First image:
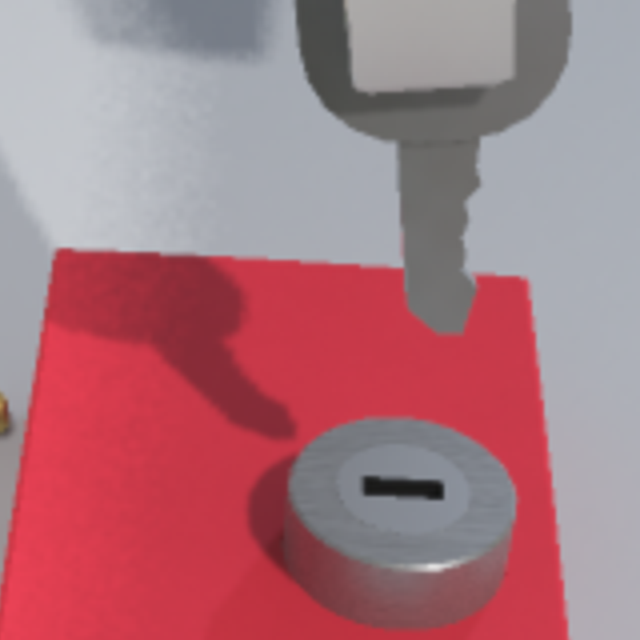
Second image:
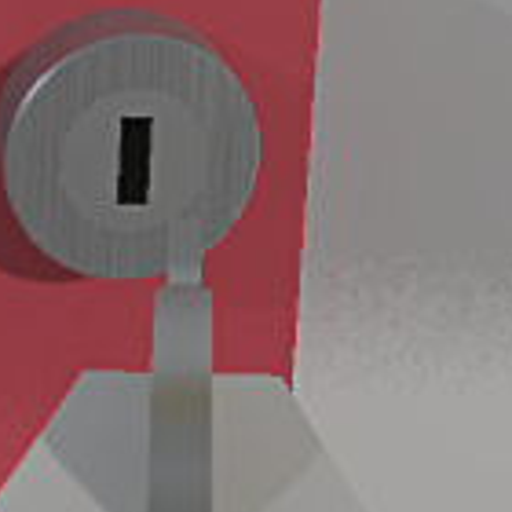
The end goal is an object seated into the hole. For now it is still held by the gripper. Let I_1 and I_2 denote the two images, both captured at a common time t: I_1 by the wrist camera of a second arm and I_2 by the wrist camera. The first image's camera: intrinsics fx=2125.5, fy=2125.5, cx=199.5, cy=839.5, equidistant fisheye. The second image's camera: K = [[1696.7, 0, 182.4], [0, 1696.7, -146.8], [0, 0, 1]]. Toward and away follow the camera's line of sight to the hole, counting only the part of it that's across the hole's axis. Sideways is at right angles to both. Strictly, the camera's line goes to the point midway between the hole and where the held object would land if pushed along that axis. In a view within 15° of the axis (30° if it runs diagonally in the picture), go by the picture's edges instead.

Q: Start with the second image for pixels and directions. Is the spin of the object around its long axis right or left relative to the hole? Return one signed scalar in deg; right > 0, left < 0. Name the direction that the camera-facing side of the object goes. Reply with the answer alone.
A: -3.0

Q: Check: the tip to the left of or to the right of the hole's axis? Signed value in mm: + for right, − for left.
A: 1

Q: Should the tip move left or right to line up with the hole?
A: left

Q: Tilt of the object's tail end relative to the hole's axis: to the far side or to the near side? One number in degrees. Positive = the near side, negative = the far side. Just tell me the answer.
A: -1.7

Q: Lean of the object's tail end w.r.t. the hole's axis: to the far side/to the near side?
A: far side

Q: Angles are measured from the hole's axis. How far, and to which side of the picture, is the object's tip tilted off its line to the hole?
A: 14.6° to the right

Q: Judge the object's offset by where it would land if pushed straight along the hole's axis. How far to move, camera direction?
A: 2 mm away from the camera.
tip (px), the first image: (449, 328)
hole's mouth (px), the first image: (403, 488)
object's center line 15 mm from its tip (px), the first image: (442, 188)
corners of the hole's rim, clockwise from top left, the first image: (362, 476), (443, 481), (444, 500), (362, 495)
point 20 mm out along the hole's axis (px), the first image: (423, 339)
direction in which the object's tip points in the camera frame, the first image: [0.10, 0.78, 0.62]
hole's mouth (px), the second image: (134, 160)
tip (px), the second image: (185, 230)
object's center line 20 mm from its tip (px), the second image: (182, 381)
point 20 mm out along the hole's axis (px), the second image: (177, 248)
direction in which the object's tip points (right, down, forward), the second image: [0.01, -0.32, 0.95]
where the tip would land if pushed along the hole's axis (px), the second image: (137, 136)
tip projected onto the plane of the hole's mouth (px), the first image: (425, 490)
